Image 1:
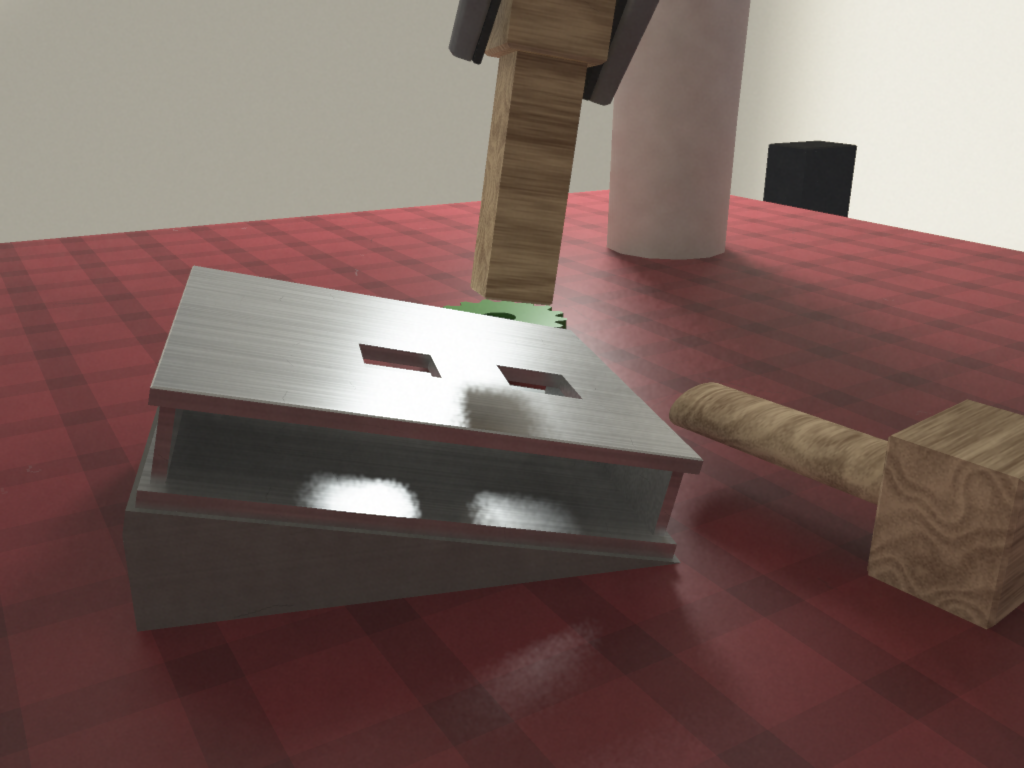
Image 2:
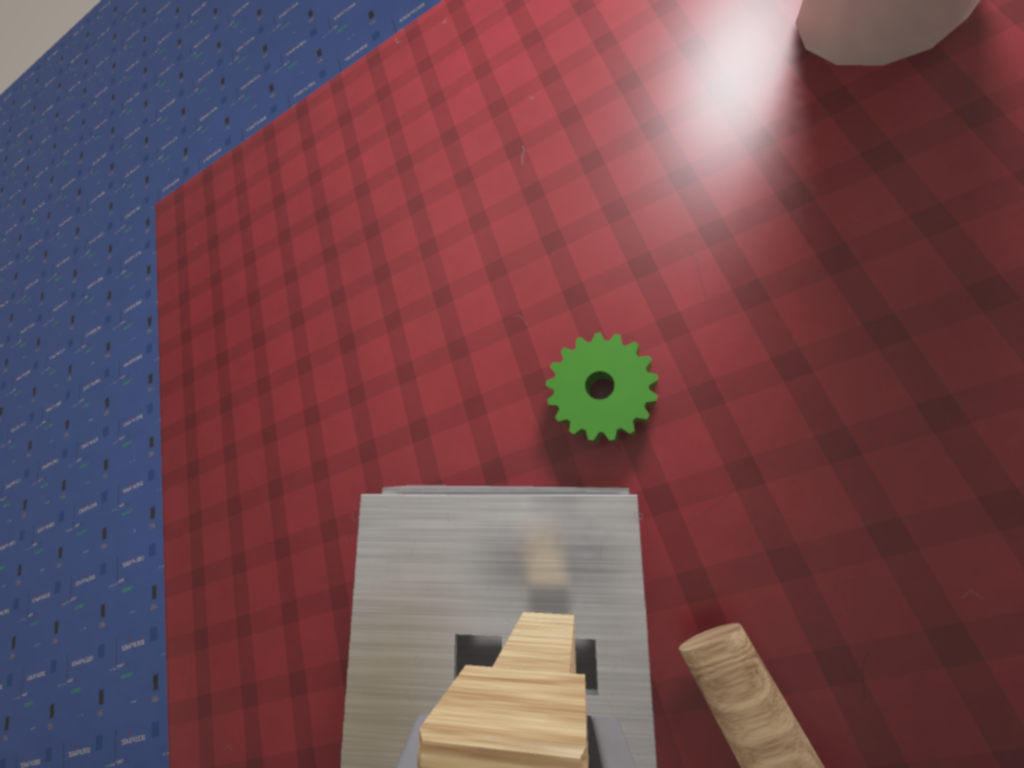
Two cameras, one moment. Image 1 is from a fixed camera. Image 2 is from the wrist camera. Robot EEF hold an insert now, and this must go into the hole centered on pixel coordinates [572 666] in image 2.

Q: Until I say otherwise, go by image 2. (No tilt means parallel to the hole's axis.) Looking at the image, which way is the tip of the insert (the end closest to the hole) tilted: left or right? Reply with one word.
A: right

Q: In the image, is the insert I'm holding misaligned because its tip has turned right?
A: Yes

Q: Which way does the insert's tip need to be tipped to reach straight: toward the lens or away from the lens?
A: Toward the lens, by 6°.

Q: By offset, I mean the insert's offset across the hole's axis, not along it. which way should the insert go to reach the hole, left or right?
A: right

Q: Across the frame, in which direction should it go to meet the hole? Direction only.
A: right

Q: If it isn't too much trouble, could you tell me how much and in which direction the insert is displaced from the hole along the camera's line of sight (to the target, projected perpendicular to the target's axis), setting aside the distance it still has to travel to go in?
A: 15.3 mm toward the camera

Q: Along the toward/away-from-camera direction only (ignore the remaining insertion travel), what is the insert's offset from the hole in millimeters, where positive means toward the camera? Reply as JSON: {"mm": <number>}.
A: {"mm": 15.3}

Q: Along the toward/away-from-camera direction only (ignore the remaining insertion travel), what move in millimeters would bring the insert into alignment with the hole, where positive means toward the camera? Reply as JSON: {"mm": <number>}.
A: {"mm": -15.3}
